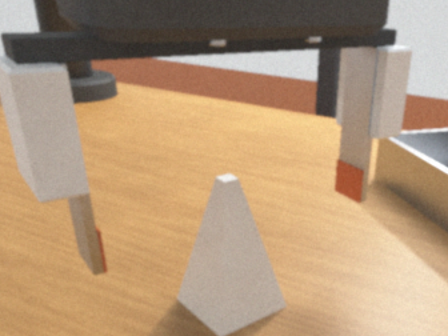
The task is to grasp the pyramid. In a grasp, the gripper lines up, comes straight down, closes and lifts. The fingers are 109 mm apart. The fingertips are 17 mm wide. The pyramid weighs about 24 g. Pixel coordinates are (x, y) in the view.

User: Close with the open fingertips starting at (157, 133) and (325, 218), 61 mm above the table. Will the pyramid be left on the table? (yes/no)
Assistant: yes
